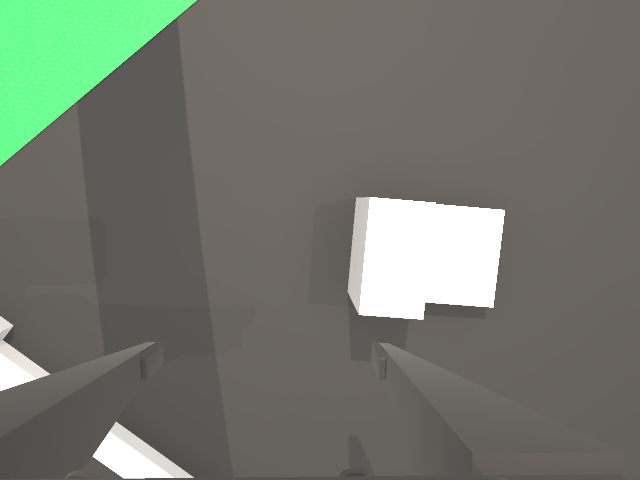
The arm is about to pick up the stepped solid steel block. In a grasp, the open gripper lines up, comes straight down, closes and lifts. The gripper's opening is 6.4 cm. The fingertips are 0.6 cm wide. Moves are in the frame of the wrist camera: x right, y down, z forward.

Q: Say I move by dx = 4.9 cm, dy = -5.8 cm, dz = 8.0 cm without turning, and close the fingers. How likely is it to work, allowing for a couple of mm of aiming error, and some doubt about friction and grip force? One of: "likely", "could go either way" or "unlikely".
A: unlikely
